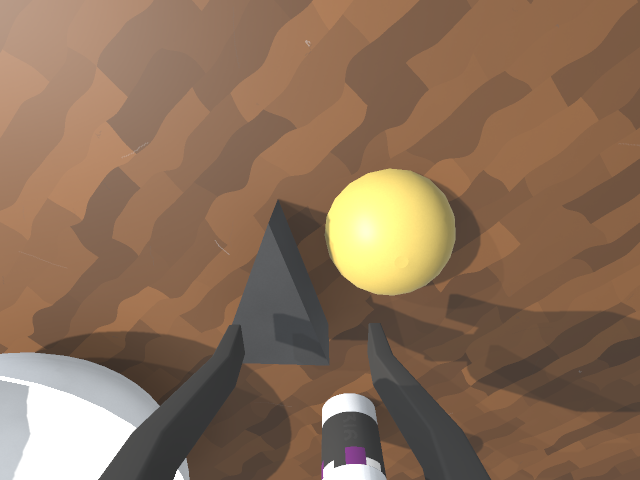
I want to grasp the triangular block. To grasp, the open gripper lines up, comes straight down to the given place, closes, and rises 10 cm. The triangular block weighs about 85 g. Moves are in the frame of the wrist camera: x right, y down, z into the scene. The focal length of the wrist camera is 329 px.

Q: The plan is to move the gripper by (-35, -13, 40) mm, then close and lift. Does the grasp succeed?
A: No

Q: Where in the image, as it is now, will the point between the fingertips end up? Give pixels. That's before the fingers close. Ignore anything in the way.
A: (249, 297)

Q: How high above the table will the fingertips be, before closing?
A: 10 mm

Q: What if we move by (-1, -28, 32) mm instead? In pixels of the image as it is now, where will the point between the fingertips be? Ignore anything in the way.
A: (306, 273)

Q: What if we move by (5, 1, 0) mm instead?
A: (316, 341)

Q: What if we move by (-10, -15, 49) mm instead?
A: (292, 291)

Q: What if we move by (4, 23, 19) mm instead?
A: (315, 371)

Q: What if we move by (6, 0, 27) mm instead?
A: (318, 324)

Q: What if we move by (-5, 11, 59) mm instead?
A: (301, 328)

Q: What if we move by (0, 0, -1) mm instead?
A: (305, 339)

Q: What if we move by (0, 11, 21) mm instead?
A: (307, 347)
